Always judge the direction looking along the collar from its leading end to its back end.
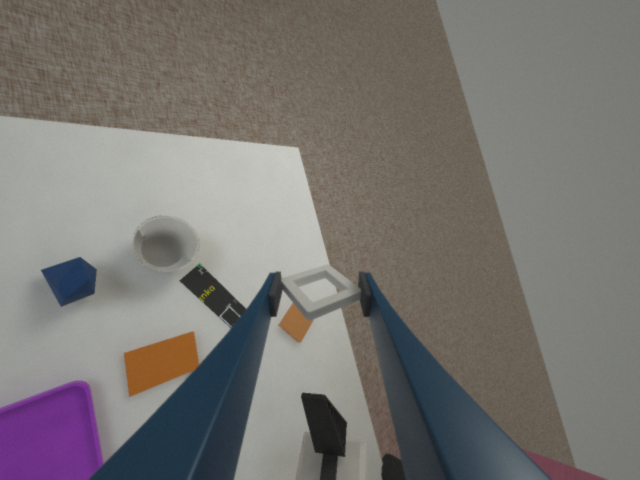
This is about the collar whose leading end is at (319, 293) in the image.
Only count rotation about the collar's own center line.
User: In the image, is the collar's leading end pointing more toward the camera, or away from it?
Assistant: Away
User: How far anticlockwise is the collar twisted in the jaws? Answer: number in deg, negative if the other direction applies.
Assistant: -32
